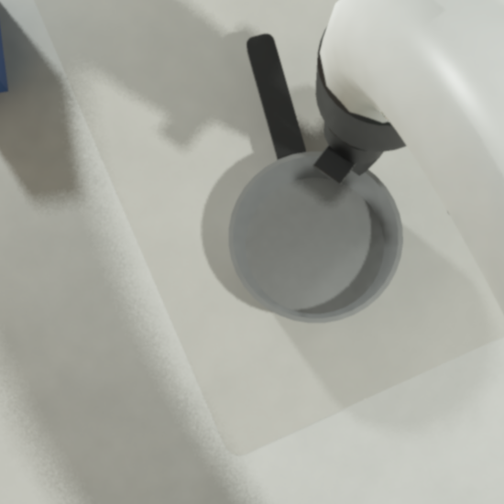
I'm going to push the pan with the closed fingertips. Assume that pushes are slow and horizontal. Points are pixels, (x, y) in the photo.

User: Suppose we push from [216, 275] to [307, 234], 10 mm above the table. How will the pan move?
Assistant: It slides along with almost no turn.
